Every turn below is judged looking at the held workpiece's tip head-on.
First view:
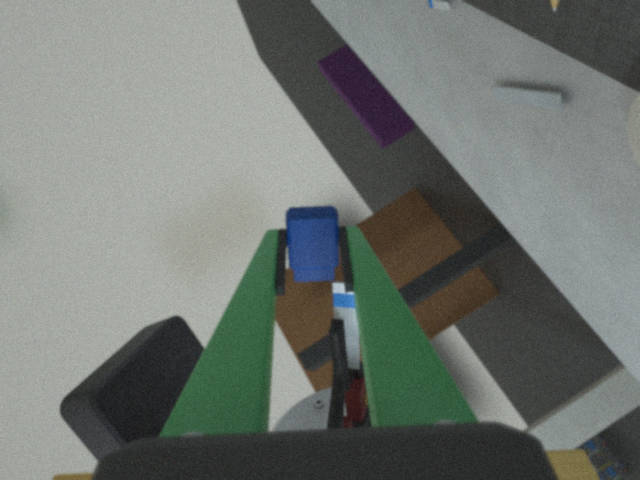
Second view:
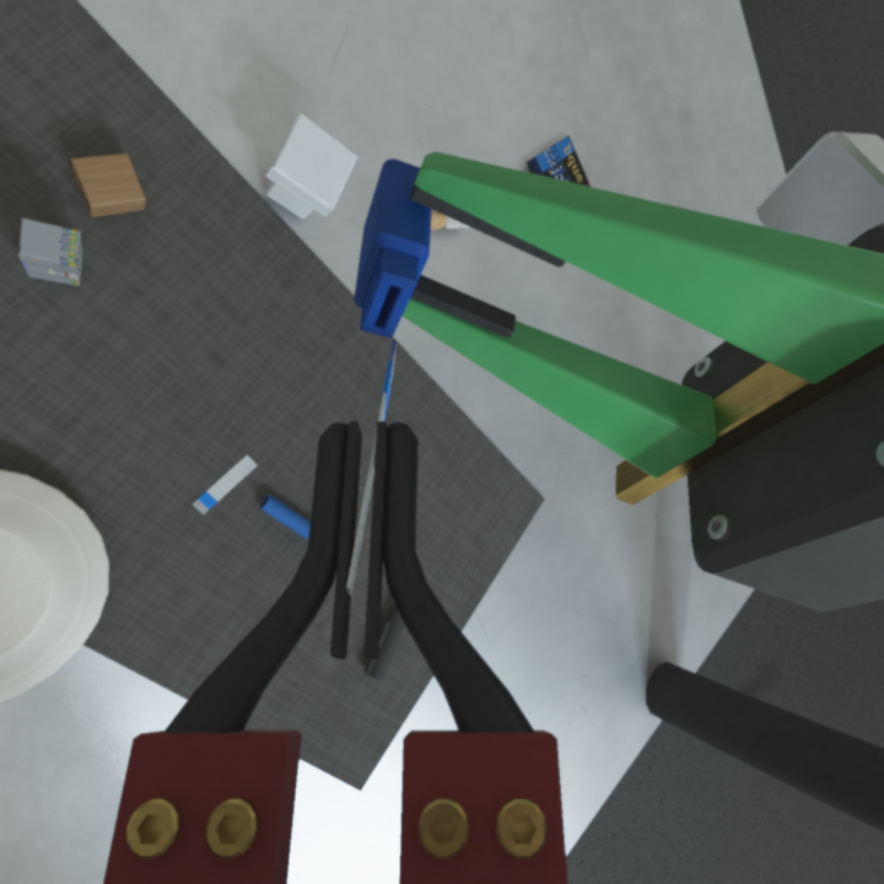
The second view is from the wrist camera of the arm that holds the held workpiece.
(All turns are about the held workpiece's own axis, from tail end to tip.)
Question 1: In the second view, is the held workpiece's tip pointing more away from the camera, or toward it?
away
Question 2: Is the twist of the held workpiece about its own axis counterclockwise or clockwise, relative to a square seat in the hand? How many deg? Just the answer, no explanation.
8.3 degrees counterclockwise
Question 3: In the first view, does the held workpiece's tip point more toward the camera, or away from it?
toward
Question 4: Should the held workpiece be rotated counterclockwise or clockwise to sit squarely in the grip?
clockwise
